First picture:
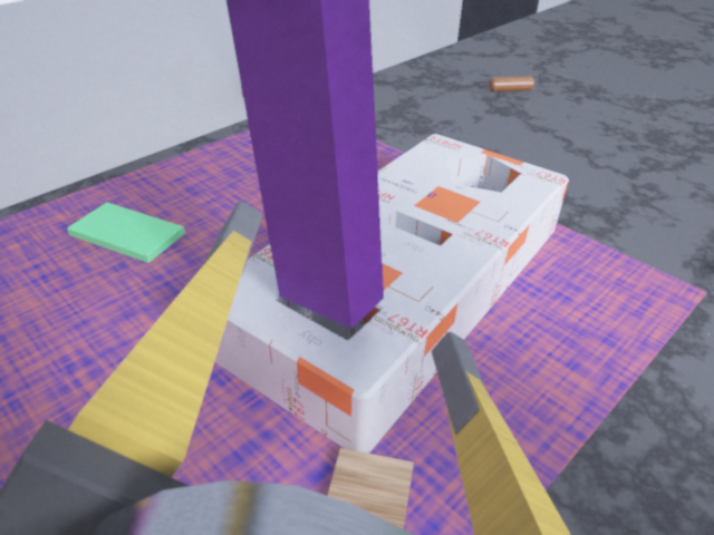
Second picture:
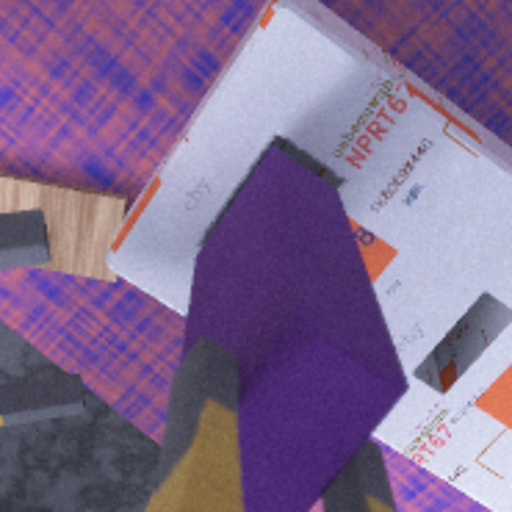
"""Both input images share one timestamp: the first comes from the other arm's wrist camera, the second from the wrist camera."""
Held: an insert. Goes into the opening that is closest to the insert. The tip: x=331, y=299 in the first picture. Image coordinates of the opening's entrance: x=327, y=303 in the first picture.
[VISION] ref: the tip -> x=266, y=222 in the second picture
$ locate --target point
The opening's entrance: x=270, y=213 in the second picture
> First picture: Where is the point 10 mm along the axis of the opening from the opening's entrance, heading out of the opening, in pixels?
x=327, y=284
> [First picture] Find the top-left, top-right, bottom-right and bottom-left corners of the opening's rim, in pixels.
x=274, y=298, x=309, y=271, x=380, y=307, x=347, y=338
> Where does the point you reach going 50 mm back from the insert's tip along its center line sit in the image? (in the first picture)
x=318, y=191
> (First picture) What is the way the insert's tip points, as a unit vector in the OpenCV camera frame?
[0.07, 0.82, 0.57]
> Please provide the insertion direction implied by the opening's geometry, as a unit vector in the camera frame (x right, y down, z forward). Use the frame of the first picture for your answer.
[-0.02, 0.78, 0.63]
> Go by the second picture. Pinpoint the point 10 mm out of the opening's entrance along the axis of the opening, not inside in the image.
x=269, y=225
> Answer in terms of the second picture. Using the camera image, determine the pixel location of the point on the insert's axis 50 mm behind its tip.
x=270, y=279
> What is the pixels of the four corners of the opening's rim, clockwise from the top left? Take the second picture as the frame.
x=277, y=134, x=344, y=182, x=264, y=286, x=199, y=243
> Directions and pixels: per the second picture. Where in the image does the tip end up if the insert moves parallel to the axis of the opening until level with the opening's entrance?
x=266, y=219
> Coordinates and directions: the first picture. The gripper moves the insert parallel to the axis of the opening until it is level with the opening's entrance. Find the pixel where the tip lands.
x=331, y=305
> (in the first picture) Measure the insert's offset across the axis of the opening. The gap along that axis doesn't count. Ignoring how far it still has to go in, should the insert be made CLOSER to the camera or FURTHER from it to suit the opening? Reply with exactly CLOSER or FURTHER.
FURTHER
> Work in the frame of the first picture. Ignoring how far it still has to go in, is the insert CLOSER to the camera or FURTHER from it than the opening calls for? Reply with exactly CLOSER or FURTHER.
CLOSER
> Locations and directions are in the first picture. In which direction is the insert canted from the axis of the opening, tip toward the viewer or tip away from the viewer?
Toward
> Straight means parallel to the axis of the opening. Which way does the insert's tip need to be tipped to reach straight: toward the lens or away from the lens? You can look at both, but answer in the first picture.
Away from the lens, by 4°.
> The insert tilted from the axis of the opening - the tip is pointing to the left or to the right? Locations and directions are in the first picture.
Right
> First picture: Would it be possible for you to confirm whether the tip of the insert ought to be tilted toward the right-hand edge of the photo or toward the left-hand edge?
It ought to be tilted toward the left-hand edge.
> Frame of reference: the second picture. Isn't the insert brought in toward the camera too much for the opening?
No
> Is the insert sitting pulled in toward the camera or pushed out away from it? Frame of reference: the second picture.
Pushed out away from the camera, 2 mm.
